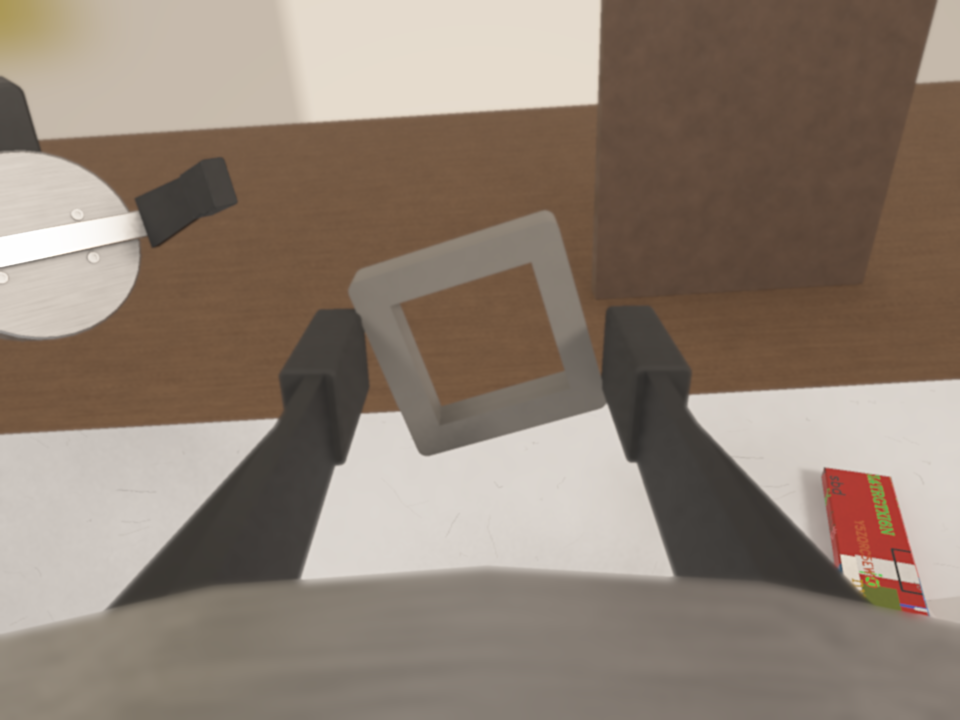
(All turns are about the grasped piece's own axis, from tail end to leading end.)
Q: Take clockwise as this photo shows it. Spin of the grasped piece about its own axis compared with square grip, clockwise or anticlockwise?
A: Anticlockwise
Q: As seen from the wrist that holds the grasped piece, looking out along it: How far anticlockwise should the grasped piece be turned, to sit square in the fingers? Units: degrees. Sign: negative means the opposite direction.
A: -17
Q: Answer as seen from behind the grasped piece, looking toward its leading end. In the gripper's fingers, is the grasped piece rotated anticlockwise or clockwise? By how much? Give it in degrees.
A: 17° anticlockwise
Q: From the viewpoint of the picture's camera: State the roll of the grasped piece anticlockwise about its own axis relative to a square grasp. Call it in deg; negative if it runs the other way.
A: 17
